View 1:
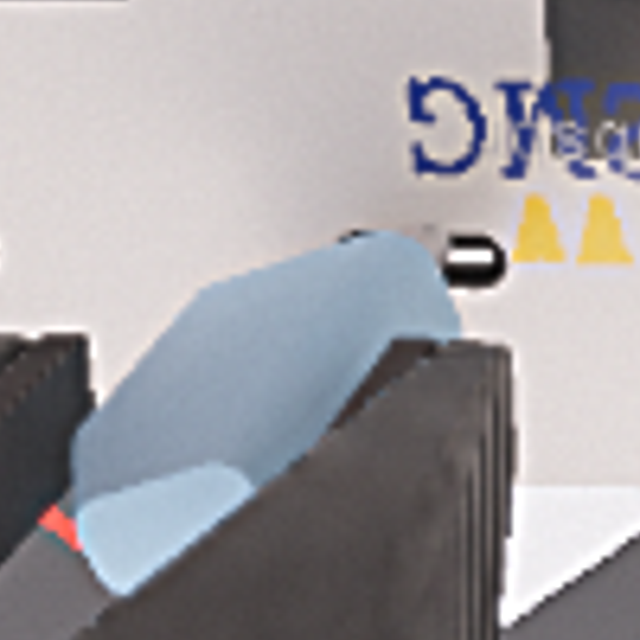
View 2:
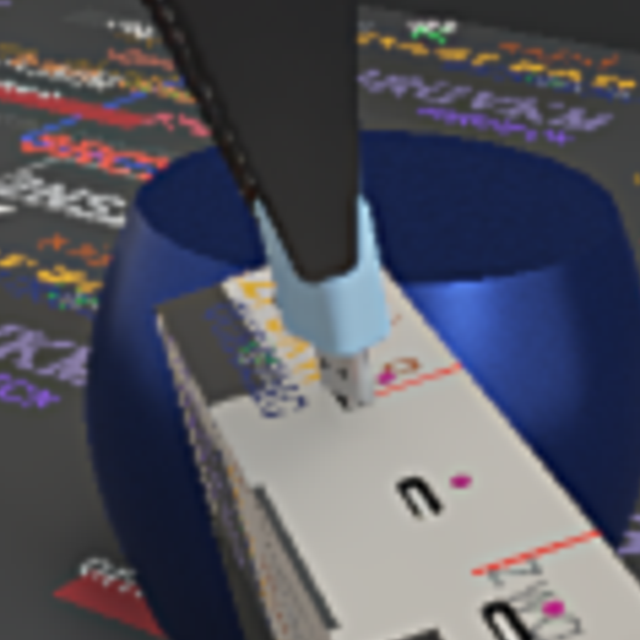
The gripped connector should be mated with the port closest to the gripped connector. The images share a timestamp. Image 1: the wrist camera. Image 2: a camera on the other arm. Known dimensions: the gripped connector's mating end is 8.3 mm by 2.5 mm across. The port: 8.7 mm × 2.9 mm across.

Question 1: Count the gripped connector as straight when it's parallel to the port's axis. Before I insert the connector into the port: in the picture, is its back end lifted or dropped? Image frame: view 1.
Dropped
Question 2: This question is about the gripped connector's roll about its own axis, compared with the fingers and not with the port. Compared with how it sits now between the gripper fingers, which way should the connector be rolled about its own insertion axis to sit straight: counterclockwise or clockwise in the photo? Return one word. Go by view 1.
clockwise
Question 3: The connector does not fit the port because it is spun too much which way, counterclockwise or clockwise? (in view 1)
counterclockwise
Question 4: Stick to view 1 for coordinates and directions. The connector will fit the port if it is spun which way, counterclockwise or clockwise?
clockwise
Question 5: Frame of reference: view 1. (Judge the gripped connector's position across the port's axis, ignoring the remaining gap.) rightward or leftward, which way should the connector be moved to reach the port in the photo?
rightward
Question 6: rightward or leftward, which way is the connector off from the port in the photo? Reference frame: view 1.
leftward
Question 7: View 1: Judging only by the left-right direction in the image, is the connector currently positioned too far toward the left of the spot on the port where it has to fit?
Yes
